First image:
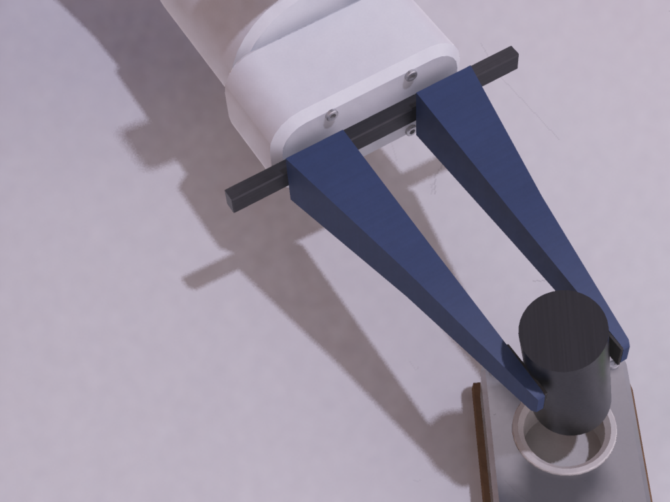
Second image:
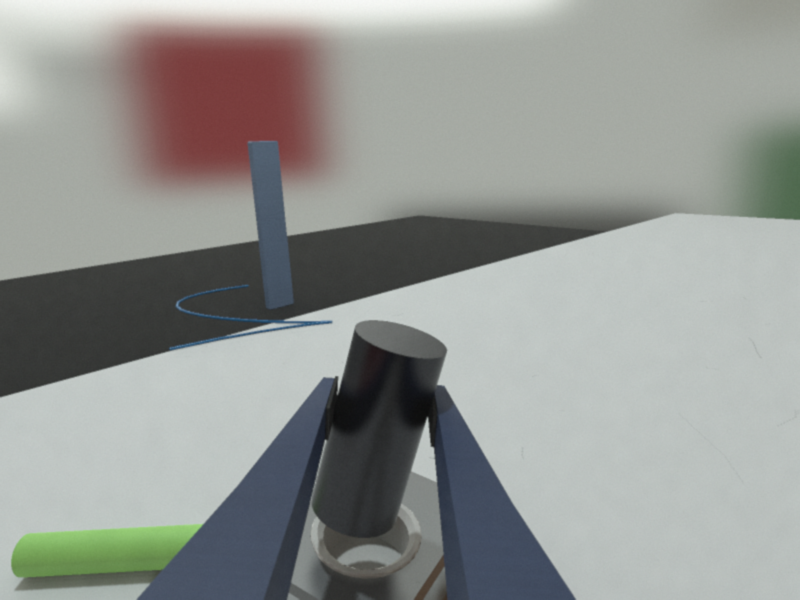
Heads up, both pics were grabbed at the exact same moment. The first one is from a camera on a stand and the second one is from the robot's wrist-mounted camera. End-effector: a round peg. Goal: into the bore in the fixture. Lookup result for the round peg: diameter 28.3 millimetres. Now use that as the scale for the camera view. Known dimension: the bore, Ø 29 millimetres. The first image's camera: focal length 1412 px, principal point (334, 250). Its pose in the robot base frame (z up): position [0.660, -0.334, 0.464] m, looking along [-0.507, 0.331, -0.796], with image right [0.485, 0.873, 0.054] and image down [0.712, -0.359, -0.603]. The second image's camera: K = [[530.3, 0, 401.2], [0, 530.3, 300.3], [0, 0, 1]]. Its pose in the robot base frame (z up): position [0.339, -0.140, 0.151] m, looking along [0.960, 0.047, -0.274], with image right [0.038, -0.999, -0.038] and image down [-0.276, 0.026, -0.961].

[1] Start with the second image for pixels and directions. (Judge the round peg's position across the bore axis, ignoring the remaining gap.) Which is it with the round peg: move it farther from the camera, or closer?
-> Move it farther from the camera, 3.2 mm.

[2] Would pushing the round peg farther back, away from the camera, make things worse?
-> No
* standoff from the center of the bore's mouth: 12.1 mm
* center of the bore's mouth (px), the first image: (564, 427)
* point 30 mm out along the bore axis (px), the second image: (371, 455)

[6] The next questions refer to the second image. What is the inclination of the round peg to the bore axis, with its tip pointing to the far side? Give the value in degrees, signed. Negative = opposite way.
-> -4.9

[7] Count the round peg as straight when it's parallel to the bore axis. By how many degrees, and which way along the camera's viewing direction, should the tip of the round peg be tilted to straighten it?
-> 4.9° away from the camera
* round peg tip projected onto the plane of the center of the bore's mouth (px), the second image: (352, 536)
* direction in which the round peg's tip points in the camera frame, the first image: [0.19, 0.45, 0.87]
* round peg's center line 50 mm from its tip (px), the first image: (564, 342)
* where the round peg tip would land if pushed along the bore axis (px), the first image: (568, 415)
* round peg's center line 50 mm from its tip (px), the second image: (393, 366)
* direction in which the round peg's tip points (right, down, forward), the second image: [-0.26, 0.94, 0.24]
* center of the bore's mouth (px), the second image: (366, 529)
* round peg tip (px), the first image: (570, 397)
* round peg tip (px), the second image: (354, 506)
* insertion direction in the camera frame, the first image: [0.08, 0.60, 0.80]
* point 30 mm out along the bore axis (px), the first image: (568, 383)

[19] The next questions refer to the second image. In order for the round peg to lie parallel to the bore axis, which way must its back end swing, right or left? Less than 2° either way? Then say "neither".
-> left
